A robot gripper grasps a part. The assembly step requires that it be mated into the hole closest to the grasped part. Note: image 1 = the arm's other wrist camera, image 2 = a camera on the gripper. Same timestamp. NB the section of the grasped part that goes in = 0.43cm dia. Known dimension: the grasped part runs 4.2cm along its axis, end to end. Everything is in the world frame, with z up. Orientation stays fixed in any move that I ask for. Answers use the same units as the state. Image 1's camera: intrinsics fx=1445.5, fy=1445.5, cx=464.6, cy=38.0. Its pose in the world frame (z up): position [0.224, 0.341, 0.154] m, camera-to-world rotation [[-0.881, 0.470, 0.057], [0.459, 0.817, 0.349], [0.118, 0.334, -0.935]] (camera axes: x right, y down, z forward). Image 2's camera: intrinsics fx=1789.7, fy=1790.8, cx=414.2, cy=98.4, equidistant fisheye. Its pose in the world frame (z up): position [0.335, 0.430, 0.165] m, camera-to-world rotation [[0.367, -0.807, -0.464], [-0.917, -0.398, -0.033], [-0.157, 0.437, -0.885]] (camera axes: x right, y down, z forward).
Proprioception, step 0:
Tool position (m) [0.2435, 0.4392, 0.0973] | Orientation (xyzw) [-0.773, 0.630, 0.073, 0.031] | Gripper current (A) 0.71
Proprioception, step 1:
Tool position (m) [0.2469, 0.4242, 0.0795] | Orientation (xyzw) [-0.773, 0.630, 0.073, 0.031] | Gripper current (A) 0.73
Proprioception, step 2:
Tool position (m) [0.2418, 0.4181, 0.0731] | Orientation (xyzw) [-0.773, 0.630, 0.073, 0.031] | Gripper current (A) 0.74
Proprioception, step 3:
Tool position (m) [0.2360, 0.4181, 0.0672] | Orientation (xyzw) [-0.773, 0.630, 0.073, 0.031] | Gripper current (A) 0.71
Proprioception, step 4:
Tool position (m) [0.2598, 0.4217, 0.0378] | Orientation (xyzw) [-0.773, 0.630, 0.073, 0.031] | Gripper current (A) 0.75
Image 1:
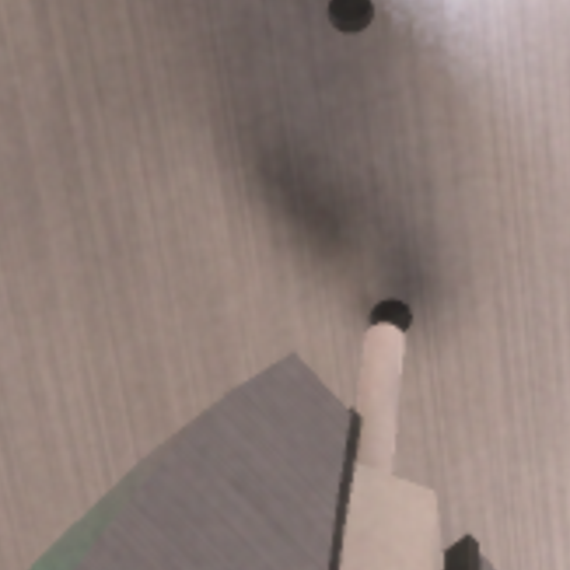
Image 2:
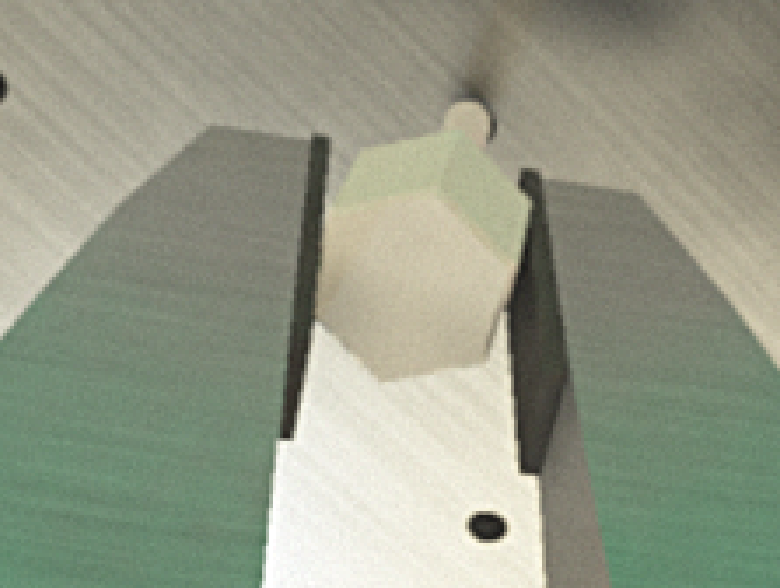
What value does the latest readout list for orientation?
[-0.773, 0.630, 0.073, 0.031]
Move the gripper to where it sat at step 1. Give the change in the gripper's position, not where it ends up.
[-0.0129, 0.0025, 0.0417]
